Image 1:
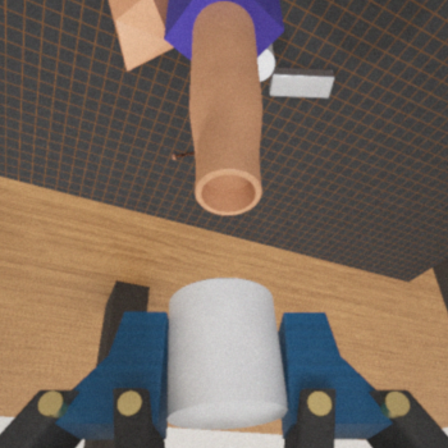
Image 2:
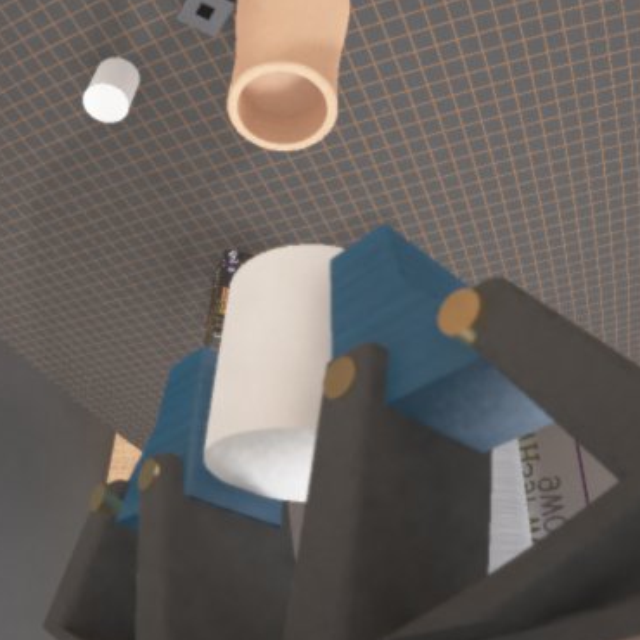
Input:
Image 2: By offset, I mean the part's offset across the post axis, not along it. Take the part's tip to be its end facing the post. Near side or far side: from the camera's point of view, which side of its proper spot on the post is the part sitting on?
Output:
Far side

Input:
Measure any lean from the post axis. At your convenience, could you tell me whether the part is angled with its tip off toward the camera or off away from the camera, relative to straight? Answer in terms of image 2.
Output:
Toward

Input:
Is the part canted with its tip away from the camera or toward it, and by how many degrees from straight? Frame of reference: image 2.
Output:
Tip toward the camera, 2°

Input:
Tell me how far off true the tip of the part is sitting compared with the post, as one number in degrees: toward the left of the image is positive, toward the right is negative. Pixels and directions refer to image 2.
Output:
-2°

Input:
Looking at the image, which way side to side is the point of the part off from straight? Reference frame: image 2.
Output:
Right

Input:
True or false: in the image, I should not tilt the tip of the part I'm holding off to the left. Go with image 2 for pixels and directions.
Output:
False

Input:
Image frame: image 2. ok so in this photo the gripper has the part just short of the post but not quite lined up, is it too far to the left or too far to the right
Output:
too far to the right

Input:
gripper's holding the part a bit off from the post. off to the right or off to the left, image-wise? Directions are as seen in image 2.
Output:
to the right
